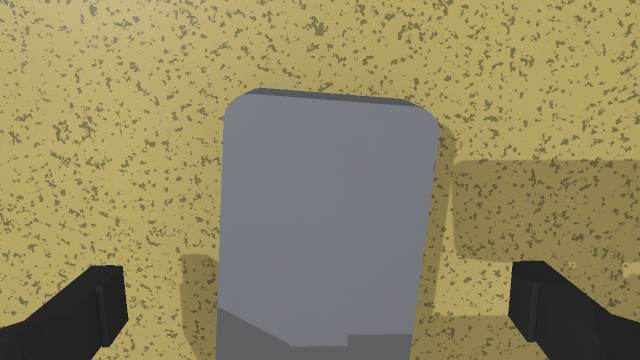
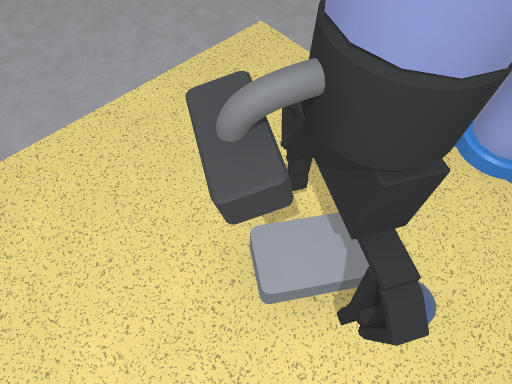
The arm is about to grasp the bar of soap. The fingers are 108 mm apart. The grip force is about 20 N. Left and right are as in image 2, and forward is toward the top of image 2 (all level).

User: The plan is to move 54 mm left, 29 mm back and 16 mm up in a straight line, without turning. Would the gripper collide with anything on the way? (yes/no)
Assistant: no
